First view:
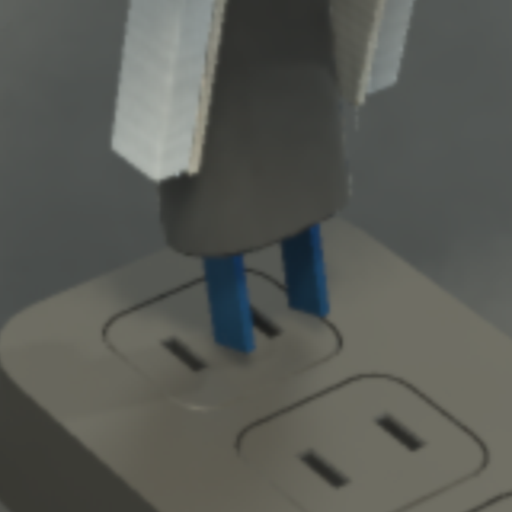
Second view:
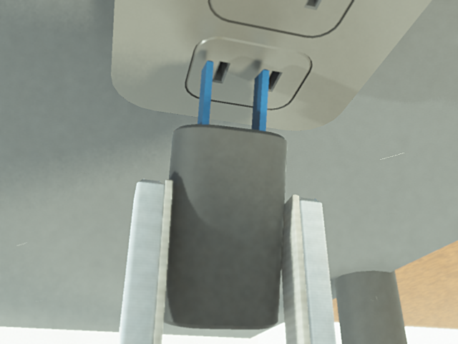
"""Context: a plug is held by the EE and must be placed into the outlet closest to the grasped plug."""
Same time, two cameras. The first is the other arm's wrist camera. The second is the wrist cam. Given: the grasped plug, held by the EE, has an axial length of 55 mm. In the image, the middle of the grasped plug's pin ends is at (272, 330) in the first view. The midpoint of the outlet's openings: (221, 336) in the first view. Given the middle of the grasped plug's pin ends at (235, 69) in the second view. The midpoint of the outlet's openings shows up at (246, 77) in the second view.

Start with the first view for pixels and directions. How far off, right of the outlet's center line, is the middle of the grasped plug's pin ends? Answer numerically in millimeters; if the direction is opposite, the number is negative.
6
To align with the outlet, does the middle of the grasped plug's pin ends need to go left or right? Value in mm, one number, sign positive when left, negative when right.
6
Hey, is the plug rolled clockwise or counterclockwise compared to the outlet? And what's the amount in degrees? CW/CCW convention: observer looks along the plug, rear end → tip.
0°
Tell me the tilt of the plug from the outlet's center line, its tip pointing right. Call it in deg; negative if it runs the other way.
17
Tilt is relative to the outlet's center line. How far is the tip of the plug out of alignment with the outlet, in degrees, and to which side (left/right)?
17 degrees, right
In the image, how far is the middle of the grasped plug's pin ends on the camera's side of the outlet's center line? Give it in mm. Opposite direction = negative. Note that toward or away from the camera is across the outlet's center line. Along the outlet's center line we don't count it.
0
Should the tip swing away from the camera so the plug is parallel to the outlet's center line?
Yes
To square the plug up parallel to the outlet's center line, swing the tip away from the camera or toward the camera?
Away
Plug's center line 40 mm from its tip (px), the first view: (233, 34)
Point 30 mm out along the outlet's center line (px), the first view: (255, 146)
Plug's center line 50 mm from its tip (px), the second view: (219, 296)
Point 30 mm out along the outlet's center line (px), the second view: (249, 189)
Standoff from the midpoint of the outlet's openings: 2 mm
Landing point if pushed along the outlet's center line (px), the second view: (235, 61)
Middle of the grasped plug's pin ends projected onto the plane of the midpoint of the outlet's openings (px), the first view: (269, 344)
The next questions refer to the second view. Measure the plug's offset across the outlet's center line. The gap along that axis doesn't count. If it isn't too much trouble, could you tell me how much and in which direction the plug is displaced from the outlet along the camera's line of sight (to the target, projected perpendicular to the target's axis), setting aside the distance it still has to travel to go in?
6 mm toward the camera
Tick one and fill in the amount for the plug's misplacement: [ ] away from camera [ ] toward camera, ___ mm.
Toward camera, 6 mm
